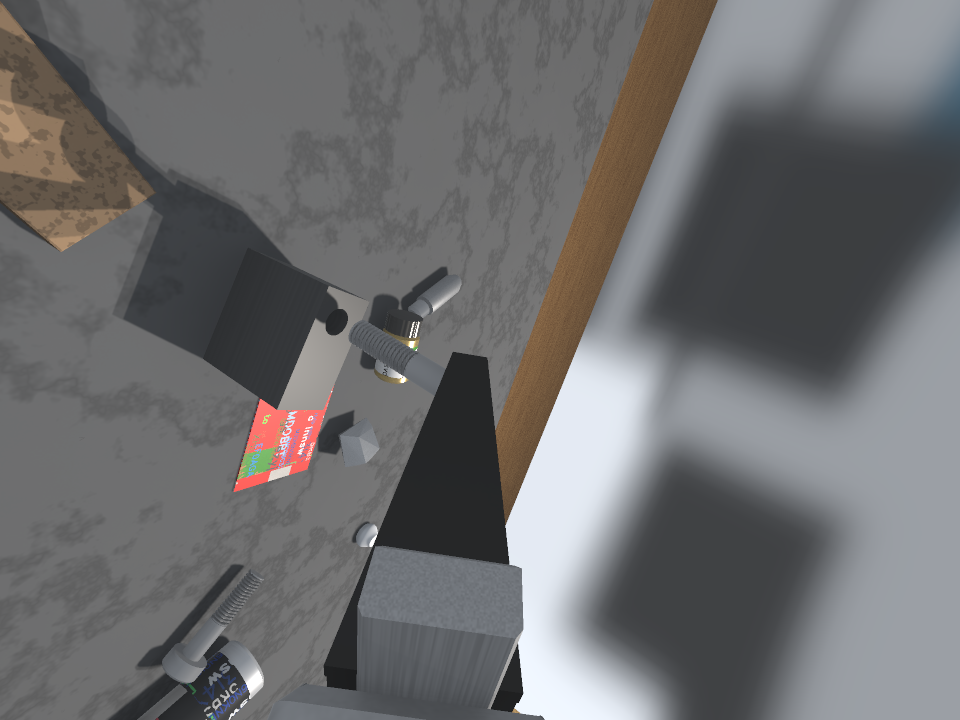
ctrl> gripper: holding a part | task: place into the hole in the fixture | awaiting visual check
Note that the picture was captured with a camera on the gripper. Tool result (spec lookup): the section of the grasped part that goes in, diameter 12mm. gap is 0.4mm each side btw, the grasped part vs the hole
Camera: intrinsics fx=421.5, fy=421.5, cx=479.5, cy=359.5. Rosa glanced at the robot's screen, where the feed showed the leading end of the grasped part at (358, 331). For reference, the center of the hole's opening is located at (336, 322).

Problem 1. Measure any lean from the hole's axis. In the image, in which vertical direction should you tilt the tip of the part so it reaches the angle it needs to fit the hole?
Down
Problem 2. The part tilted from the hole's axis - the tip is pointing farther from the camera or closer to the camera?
closer
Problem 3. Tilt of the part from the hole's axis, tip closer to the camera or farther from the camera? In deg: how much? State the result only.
5.4 degrees closer
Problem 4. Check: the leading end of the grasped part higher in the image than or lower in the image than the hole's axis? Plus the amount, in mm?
0.6 mm higher
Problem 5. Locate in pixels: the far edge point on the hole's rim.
(345, 326)
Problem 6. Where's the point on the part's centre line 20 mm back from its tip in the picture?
(393, 353)
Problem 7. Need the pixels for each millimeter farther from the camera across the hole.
1.6
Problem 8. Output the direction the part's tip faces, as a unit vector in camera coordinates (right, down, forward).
[-0.83, -0.47, 0.31]
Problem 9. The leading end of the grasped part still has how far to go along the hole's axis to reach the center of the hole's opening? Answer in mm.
12.1 mm
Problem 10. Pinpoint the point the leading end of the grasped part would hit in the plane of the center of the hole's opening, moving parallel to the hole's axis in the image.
(338, 321)
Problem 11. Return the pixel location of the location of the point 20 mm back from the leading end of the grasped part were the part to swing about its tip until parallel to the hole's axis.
(392, 349)
